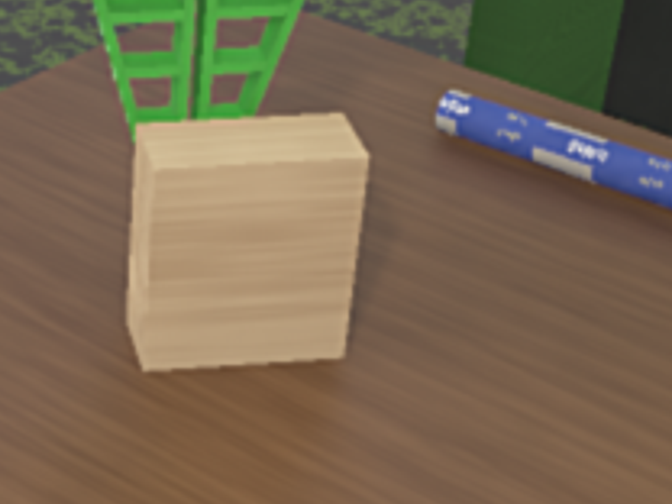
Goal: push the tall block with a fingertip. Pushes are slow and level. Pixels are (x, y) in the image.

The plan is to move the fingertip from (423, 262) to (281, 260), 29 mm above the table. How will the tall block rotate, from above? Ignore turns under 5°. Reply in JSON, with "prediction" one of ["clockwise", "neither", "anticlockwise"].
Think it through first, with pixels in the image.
In the image, it goes mostly left.
The center of mass is at (241, 243). Projected to the push's height, it's at (240, 261).
The push's line passes through the center of mass.
Pushing left, through the center of mass, slides it with almost no turn.
Answer: {"prediction": "neither"}
